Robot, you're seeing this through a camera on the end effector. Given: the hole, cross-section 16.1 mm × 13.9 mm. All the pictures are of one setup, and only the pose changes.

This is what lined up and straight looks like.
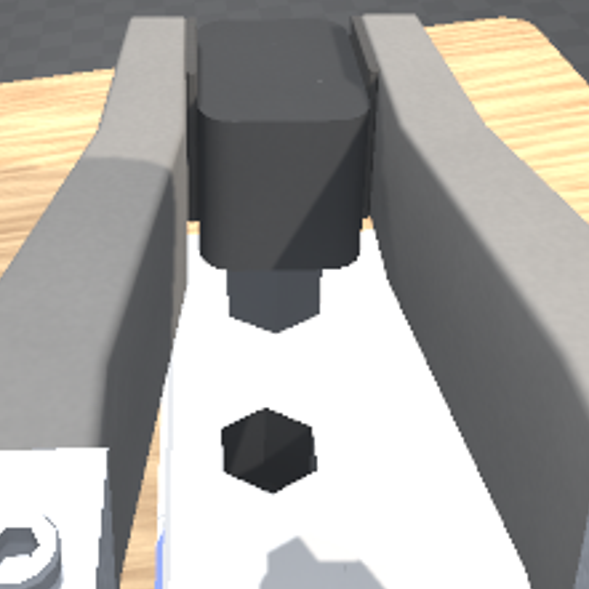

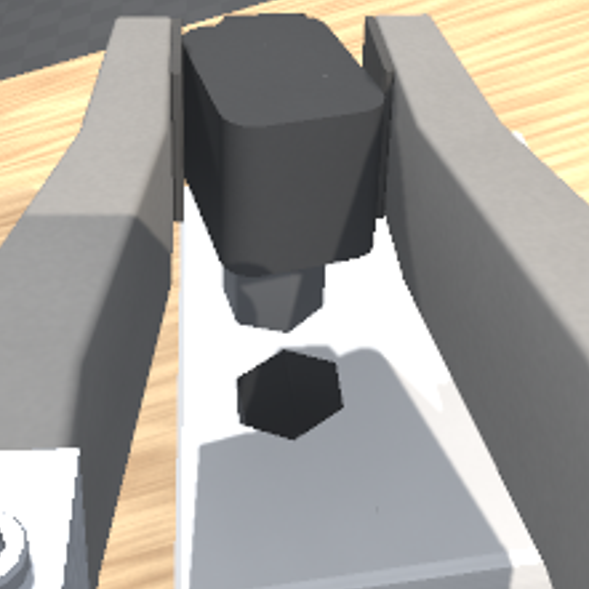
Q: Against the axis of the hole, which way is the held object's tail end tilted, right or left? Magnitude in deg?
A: right, 10 deg

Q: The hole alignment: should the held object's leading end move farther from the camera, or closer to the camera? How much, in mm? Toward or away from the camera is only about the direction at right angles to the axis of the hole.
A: closer, 8 mm
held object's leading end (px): [272, 299]

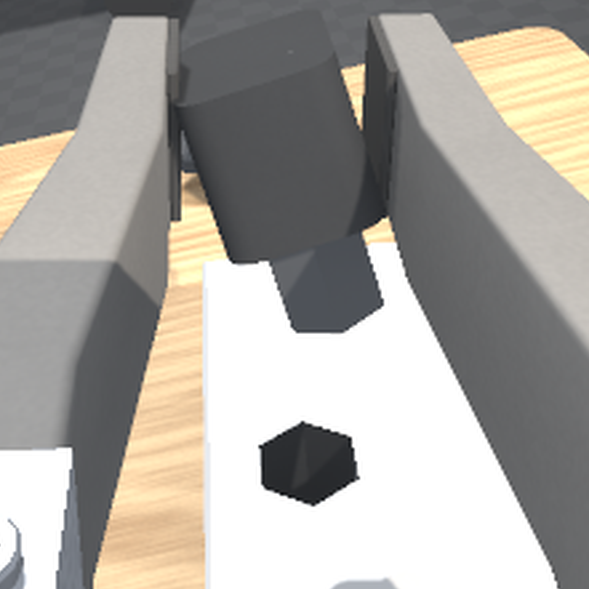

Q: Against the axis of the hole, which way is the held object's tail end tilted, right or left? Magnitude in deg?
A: left, 13 deg

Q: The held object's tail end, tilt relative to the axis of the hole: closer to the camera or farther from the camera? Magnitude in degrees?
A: farther, 7 deg

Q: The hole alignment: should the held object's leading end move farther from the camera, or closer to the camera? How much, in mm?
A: farther, 4 mm
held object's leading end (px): [336, 306]

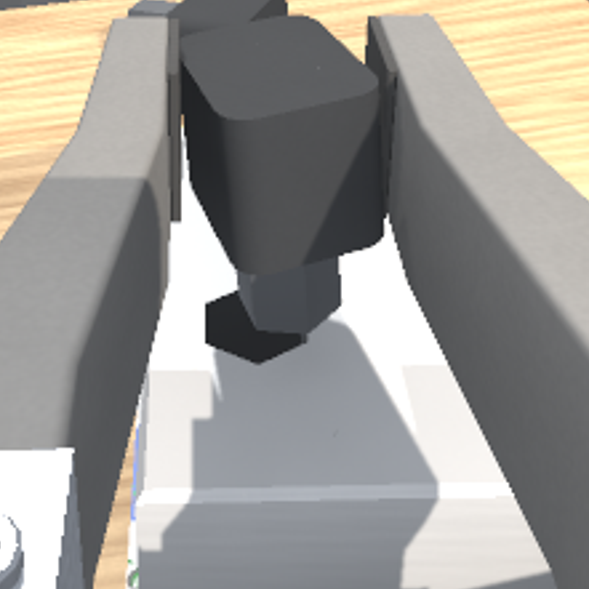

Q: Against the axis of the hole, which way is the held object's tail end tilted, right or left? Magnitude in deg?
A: left, 5 deg

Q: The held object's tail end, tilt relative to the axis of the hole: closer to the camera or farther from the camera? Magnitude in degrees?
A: farther, 2 deg

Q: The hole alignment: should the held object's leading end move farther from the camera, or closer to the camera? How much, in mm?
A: farther, 1 mm
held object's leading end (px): [290, 303]

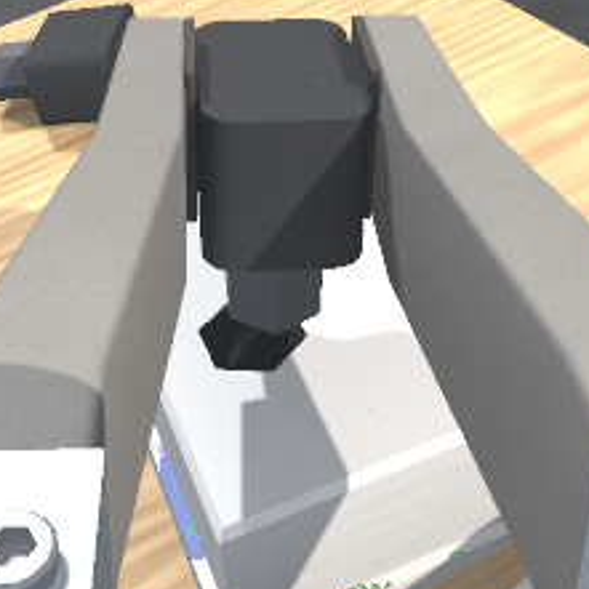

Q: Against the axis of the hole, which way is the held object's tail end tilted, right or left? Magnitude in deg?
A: right, 7 deg

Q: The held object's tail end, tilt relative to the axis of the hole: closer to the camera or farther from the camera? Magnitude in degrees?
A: farther, 2 deg

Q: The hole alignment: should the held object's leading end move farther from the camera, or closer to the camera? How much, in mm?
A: farther, 2 mm
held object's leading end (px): [272, 299]

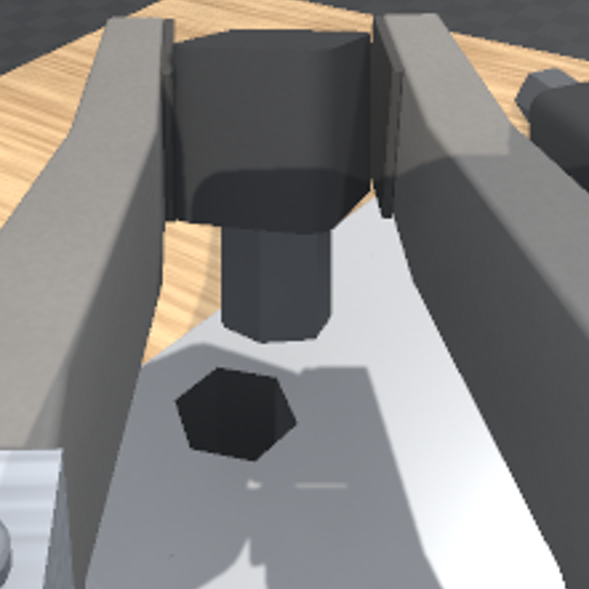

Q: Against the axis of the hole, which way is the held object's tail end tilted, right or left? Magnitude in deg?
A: left, 1 deg

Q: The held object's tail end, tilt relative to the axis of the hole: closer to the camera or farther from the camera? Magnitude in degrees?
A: farther, 21 deg

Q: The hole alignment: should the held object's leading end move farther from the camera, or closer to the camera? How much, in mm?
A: closer, 5 mm
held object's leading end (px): [277, 324]

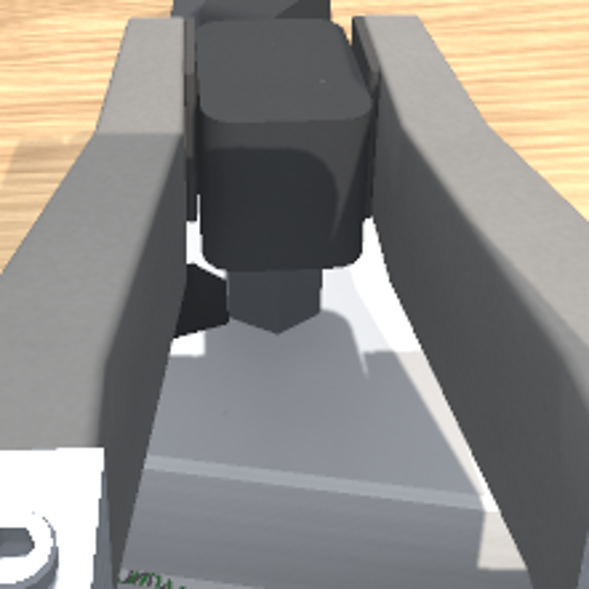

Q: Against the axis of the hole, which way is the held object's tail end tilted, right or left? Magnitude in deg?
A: 0 deg

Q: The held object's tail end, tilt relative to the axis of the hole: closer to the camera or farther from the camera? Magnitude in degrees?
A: 0 deg

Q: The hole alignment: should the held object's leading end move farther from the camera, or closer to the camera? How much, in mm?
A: farther, 2 mm
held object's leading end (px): [272, 299]

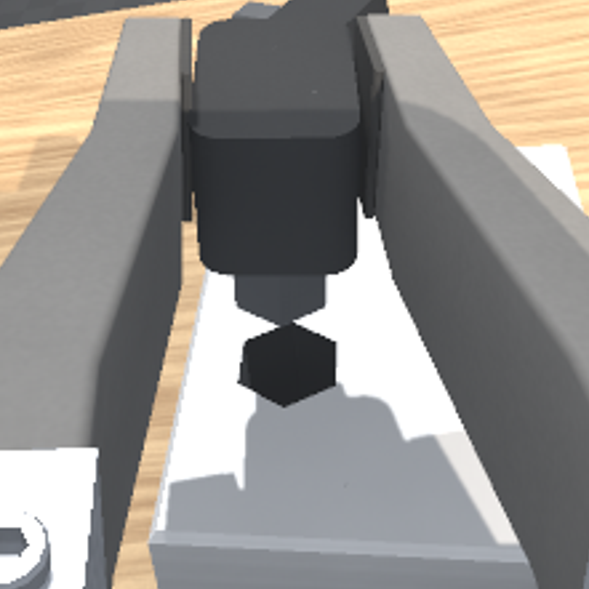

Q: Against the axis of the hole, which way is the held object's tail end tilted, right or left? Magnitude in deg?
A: right, 4 deg

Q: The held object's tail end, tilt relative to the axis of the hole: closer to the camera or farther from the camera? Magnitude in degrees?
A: closer, 2 deg

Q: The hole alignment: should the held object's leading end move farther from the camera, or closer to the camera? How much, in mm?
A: closer, 2 mm
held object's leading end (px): [280, 290]
